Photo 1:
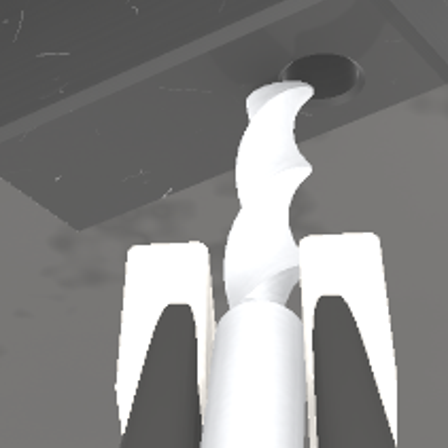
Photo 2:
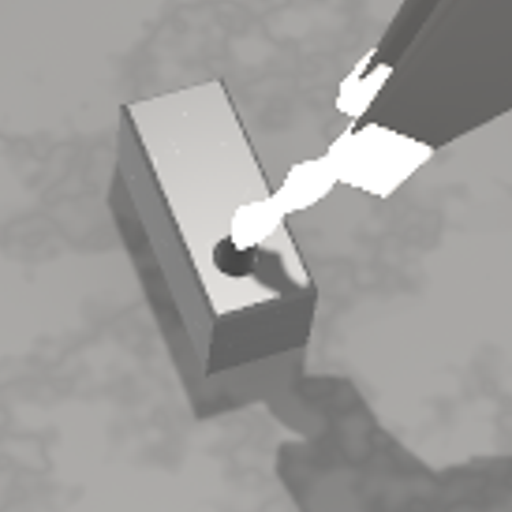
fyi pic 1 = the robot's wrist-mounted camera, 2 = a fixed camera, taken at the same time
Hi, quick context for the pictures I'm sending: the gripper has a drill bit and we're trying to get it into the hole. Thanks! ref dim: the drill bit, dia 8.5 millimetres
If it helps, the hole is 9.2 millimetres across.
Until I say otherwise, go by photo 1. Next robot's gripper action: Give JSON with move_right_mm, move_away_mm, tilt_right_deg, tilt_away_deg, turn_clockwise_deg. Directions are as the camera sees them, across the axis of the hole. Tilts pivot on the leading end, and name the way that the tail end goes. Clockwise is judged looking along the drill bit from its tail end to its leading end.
{"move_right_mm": 5.2, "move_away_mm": -0.3, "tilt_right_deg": 3, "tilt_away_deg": 29, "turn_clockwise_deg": 0}

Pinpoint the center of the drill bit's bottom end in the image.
(279, 96)

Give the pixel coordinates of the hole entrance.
(321, 81)

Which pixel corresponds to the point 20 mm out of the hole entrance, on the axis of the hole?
(331, 217)

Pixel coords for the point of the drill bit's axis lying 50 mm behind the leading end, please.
(262, 312)

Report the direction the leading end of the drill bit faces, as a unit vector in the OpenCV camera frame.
[0.03, -0.45, 0.89]

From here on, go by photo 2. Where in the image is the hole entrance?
(236, 256)

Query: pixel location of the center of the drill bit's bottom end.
(239, 232)

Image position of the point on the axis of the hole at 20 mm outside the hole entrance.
(243, 209)

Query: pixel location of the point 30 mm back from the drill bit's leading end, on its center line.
(316, 175)

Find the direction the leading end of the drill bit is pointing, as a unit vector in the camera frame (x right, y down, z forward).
[-0.50, 0.40, 0.77]

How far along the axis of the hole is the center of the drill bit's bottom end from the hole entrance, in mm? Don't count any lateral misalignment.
2 mm

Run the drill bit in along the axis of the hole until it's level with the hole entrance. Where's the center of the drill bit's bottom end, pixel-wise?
(238, 236)

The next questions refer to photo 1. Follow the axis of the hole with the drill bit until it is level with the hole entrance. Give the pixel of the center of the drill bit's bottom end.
(279, 85)

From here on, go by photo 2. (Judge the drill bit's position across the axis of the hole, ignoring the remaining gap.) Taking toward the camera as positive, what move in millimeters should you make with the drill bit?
5 mm

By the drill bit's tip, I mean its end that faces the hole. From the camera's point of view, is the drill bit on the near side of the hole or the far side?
The far side.
